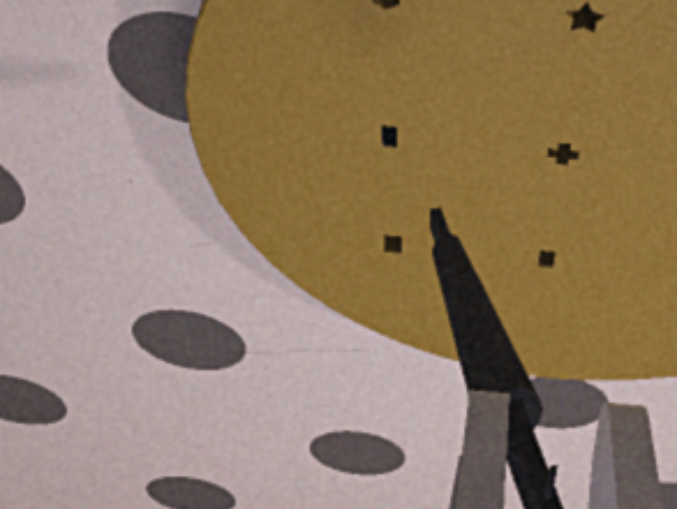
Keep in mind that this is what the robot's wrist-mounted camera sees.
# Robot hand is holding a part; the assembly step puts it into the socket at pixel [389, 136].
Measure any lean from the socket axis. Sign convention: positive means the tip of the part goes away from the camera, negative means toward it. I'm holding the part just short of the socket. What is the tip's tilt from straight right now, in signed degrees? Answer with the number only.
9
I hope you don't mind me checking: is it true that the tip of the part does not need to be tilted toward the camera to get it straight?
No
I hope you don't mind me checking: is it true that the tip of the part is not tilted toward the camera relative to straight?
Yes
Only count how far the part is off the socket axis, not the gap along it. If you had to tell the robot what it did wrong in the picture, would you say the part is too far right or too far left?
I'd say it's too far right.
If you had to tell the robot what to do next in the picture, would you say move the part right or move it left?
I'd say move it left.
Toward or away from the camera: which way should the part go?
Away from the camera
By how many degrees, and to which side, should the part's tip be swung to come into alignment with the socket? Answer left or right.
19 degrees, right
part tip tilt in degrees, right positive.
-19
